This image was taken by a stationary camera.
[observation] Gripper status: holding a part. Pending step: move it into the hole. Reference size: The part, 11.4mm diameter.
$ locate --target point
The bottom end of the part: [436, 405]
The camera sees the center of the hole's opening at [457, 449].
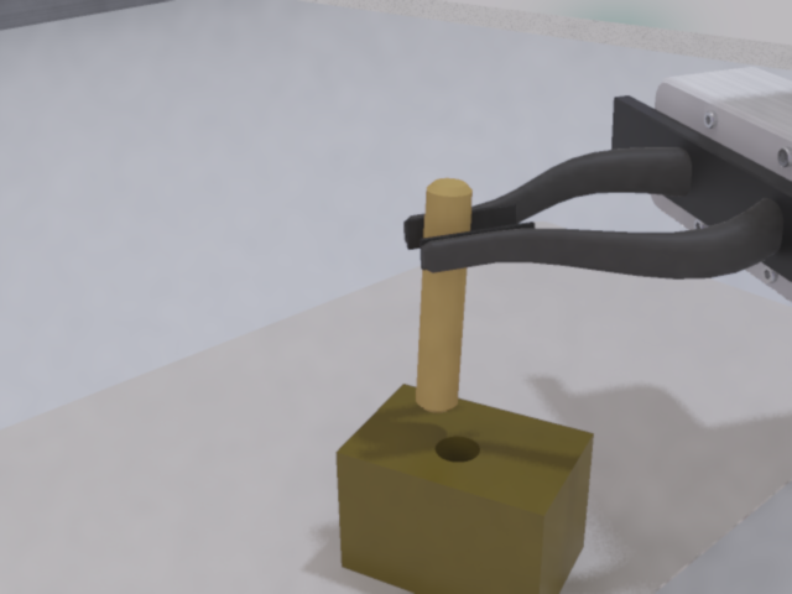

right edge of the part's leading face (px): [451, 406]
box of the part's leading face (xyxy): [421, 397, 451, 412]
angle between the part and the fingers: 84 degrees
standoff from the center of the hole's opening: 9.5 mm
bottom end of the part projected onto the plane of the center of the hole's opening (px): [436, 434]
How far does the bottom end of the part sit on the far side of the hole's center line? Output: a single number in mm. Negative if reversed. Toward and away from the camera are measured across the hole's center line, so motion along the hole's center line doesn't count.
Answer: +6.5
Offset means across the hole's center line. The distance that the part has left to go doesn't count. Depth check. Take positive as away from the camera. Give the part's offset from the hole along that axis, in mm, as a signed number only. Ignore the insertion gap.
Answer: +6.5
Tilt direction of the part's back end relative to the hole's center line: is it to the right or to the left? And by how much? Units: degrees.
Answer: right, 3 degrees
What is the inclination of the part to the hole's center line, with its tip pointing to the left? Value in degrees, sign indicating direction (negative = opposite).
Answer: +3
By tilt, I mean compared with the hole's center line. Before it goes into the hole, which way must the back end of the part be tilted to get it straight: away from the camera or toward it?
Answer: The back end must be tilted 3° toward the camera.
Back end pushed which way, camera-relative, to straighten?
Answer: Toward the camera.
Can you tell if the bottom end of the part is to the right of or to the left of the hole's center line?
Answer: left
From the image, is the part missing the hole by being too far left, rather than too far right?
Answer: Yes
